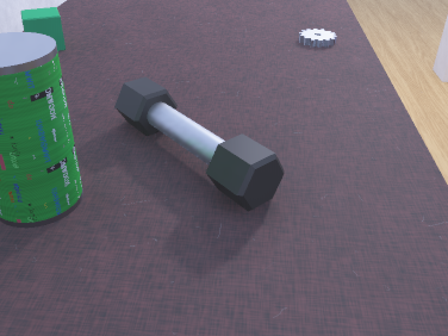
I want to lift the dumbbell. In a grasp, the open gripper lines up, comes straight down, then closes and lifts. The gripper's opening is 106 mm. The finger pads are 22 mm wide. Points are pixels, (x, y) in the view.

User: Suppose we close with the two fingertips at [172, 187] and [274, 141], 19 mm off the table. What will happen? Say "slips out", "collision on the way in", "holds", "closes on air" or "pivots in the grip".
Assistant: pivots in the grip
